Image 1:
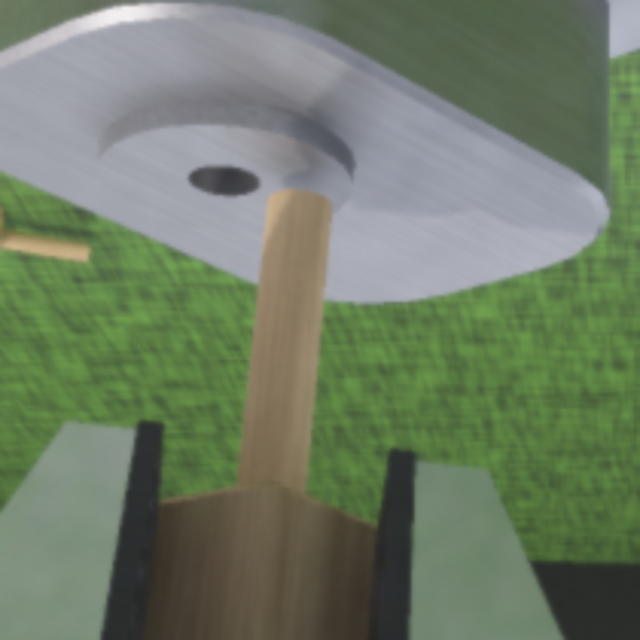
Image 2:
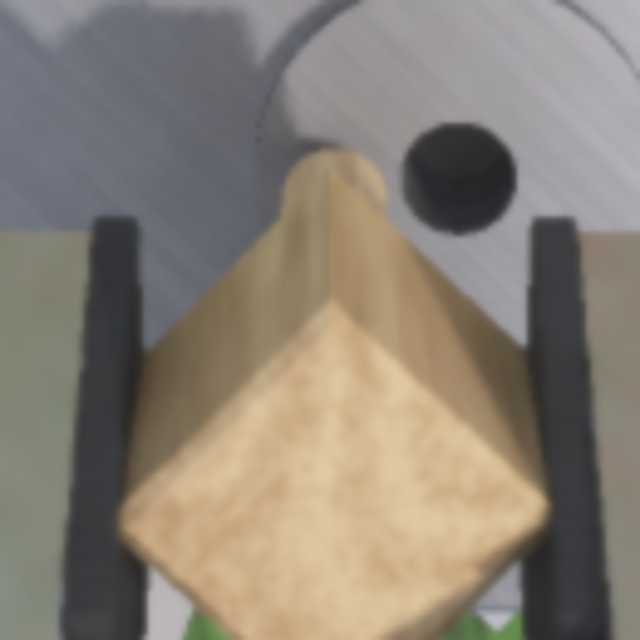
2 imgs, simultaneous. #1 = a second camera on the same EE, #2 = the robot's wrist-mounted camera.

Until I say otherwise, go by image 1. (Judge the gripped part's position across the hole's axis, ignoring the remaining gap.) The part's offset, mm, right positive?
5.2 mm

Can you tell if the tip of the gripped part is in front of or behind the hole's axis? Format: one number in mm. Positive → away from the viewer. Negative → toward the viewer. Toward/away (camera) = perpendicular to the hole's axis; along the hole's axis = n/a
-0.6

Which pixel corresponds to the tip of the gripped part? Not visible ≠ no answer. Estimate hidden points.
(300,203)

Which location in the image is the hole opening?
(224,181)

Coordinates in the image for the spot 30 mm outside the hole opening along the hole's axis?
(187,624)

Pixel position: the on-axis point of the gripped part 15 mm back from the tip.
(278,416)

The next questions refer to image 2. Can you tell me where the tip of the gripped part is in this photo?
(334,199)

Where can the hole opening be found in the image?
(458,178)

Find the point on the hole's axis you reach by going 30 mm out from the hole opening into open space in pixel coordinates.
(459,408)

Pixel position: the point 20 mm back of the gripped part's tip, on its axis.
(334,348)

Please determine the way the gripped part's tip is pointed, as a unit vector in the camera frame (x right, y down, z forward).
[0.00, -0.18, 0.98]

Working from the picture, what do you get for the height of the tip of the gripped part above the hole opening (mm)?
1.5 mm

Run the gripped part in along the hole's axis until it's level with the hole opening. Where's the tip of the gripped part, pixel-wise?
(335,190)

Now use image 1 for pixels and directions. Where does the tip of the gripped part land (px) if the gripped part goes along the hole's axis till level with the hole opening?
(301,183)

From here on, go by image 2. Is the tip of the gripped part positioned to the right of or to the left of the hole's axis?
left

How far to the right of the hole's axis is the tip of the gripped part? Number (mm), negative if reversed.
-5.1
